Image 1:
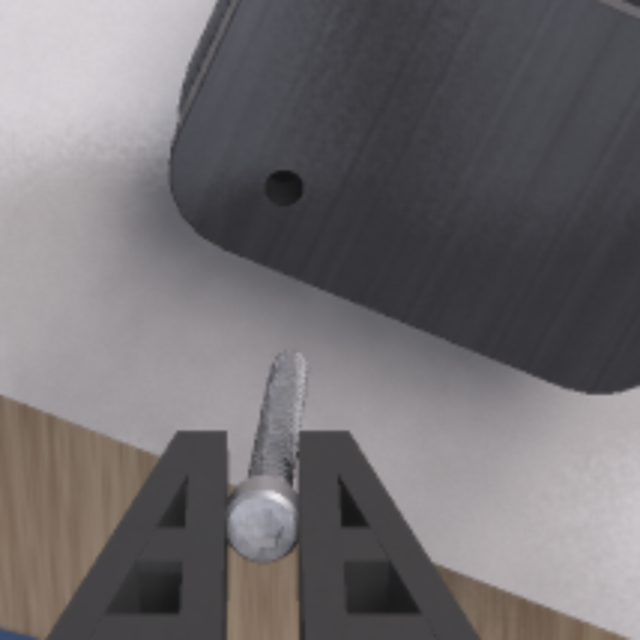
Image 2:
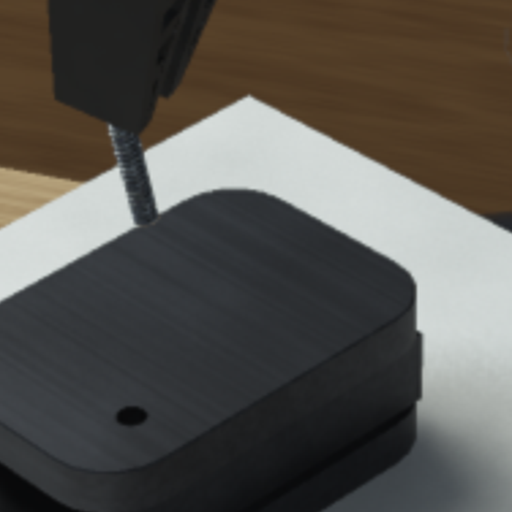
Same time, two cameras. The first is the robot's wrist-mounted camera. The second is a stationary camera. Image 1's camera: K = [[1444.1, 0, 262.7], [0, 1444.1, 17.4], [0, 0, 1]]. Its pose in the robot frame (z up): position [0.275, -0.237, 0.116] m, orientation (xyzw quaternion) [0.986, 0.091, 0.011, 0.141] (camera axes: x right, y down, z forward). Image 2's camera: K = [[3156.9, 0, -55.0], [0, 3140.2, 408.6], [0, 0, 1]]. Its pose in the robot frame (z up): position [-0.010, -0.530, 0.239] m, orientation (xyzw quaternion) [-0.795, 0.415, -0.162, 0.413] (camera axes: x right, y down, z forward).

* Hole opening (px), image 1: (284, 188)
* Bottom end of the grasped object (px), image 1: (289, 368)
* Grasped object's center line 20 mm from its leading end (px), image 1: (274, 457)
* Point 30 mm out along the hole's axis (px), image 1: (286, 300)
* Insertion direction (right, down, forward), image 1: [0.00, -0.28, 0.96]
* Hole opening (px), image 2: (131, 416)
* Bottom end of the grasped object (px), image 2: (146, 219)
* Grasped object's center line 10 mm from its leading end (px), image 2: (131, 162)
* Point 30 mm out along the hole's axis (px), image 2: (121, 252)
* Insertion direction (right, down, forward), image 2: [0.09, 0.79, 0.61]
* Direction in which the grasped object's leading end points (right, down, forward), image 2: [0.24, 0.76, 0.60]
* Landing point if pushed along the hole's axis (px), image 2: (157, 421)
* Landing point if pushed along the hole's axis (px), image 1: (285, 218)
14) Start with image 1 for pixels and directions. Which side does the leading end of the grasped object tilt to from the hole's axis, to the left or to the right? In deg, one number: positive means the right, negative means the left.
4
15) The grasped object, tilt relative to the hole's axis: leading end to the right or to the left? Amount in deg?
4 degrees right
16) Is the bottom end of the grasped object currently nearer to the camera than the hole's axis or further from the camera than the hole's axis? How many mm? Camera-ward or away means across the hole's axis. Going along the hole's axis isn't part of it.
4 mm further
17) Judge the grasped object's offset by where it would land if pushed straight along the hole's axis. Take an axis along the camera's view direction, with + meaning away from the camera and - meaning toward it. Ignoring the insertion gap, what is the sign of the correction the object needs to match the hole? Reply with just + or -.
-
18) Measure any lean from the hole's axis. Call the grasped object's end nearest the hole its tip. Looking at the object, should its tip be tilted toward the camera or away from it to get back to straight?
toward
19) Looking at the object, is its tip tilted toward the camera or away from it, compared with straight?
away
